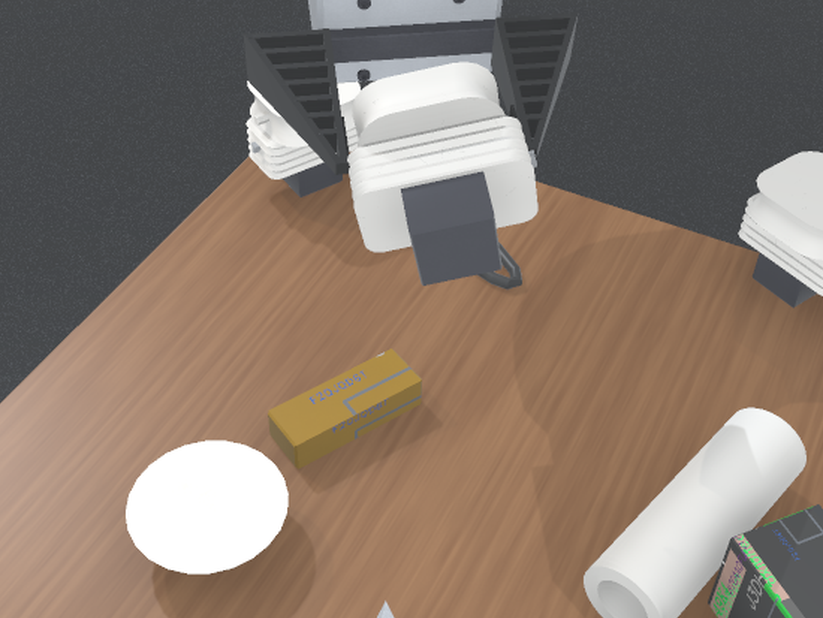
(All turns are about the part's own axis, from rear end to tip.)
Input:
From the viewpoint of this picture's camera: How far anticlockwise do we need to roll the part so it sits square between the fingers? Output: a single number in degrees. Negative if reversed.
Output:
-11
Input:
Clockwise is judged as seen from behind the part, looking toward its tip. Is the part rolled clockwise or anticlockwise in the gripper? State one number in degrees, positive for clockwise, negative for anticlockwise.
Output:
11
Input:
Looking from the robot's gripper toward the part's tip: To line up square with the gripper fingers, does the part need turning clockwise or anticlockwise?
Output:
Anticlockwise
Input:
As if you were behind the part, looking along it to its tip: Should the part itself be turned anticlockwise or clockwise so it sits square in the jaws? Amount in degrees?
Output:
Anticlockwise, 11 degrees
